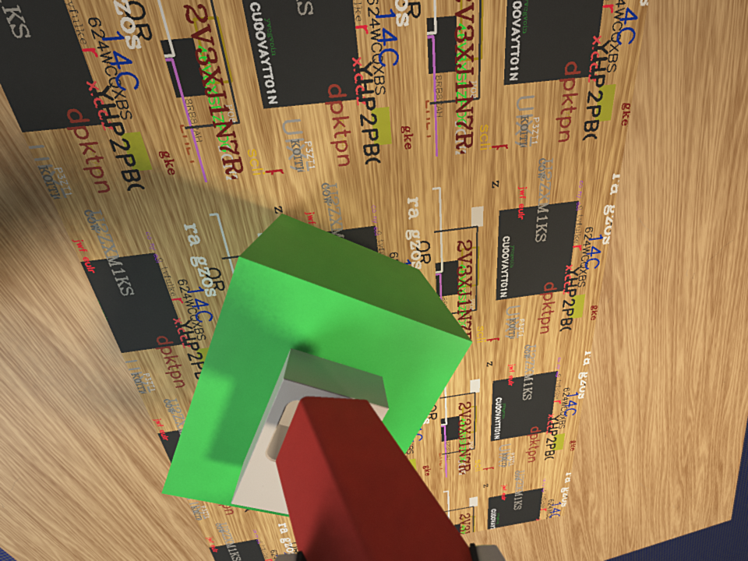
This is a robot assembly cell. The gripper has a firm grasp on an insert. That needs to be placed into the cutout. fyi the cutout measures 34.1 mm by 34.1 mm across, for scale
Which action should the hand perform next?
Tilt the insert's rear end 20.7 deg to the left, pivoting on its tip. Shift the insert 3.7 mm to the left and 17.3 mm further from the camera. Then push it straight in.
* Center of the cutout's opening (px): (314, 439)
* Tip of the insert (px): (324, 431)
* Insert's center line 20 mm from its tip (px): (343, 473)
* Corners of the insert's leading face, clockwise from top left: (301, 395), (370, 399), (343, 461), (273, 465)
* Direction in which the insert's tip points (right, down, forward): [-0.45, -0.32, 0.83]
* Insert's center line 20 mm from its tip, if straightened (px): (322, 479)
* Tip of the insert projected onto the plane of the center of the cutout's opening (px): (325, 407)
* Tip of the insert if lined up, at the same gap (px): (312, 464)
